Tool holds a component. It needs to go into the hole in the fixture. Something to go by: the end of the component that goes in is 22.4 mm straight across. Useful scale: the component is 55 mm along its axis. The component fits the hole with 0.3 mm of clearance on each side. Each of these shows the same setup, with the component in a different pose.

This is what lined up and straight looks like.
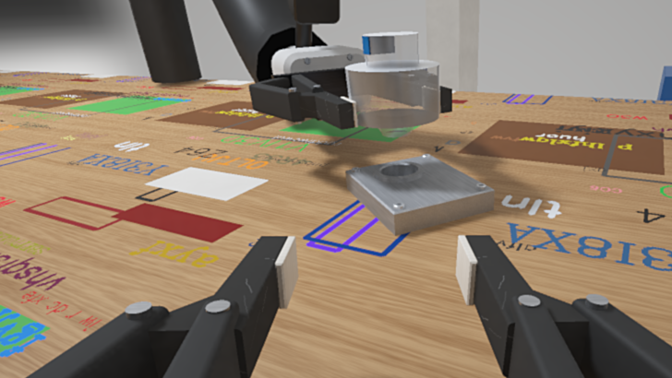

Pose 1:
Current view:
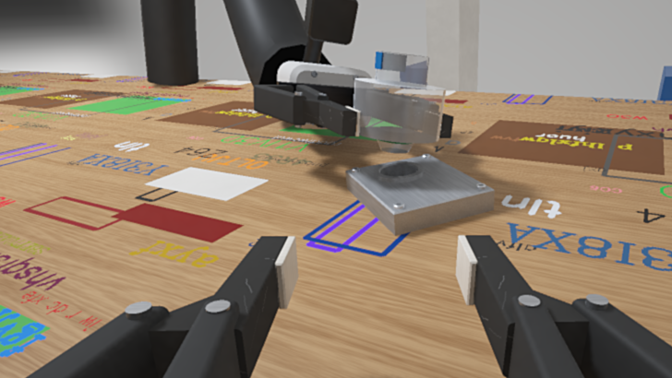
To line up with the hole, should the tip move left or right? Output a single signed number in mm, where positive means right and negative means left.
2
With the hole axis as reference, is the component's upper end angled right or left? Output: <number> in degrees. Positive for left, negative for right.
-8.9
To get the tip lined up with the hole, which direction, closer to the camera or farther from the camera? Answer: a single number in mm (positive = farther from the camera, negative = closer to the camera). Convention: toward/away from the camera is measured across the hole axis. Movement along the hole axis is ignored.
1
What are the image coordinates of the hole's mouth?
(398, 169)

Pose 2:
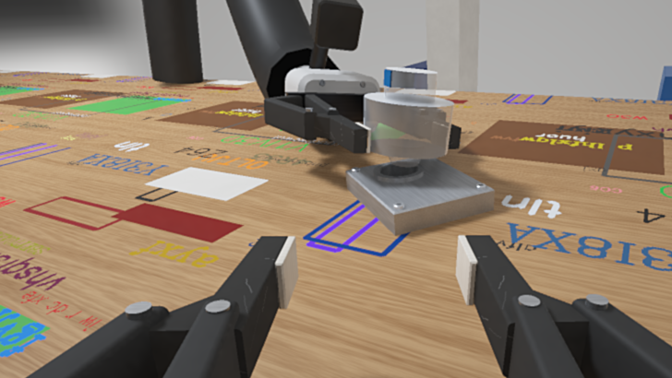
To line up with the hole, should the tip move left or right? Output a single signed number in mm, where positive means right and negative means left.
-4
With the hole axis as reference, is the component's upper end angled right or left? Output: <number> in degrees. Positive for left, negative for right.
-7.2
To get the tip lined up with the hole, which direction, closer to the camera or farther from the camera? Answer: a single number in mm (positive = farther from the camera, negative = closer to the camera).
-2
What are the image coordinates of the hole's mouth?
(398, 169)
